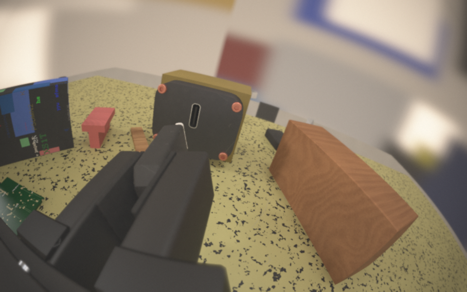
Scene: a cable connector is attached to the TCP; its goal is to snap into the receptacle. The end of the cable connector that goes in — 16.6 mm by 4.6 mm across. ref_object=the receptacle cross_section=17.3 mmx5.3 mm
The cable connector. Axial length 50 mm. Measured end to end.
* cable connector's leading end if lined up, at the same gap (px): [178, 135]
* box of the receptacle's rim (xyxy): [189, 103, 200, 128]
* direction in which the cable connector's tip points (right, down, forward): [-0.02, -0.48, 0.88]
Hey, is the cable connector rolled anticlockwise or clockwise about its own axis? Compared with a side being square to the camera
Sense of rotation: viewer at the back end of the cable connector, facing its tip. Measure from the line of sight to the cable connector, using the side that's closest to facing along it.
anticlockwise
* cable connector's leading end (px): [181, 137]
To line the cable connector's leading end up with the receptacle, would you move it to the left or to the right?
left
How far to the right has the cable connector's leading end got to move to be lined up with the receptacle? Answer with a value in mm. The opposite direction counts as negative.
-2
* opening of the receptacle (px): [194, 116]
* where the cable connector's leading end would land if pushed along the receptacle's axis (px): [197, 117]
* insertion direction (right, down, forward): [0.09, -0.45, 0.89]
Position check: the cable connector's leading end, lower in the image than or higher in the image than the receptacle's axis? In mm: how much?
lower, 1 mm
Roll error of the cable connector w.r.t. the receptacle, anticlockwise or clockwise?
anticlockwise
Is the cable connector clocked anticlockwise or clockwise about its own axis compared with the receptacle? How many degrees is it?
anticlockwise, 18°
